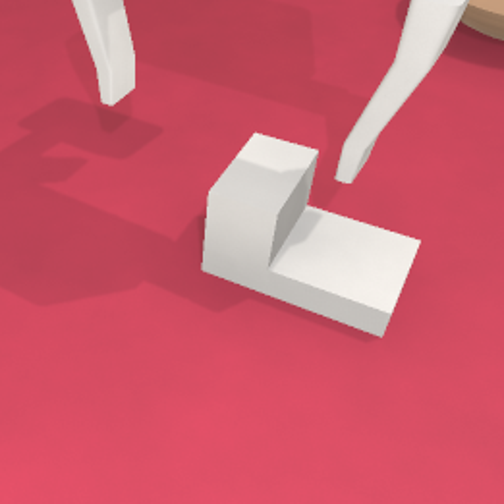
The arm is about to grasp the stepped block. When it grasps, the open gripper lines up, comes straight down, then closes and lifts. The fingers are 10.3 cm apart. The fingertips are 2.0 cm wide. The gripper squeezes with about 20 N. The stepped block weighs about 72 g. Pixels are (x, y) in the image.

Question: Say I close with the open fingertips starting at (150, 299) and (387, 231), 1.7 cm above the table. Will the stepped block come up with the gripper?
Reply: No
